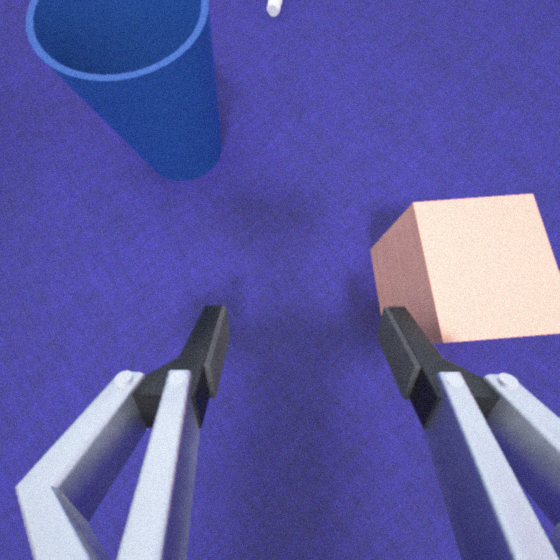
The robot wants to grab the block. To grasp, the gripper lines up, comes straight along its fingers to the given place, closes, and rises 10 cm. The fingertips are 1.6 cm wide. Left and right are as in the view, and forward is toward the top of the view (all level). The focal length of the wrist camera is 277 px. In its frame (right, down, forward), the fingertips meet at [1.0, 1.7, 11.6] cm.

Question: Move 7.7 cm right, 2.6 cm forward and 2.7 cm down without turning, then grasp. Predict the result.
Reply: It's held firmly, and lifts cleanly.

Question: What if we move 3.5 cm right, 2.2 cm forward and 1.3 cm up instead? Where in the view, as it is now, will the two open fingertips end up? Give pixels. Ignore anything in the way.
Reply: [315, 259] and [477, 260]

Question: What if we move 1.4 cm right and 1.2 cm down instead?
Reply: [264, 323] and [401, 324]

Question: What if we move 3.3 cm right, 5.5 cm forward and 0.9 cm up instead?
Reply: [306, 191] and [451, 191]

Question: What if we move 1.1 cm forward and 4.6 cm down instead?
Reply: [243, 309] and [350, 310]

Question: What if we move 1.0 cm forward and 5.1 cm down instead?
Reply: [244, 312] and [348, 312]

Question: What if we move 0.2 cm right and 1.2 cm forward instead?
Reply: [233, 292] and [380, 293]

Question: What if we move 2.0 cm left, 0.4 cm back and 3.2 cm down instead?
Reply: [201, 333] and [321, 334]
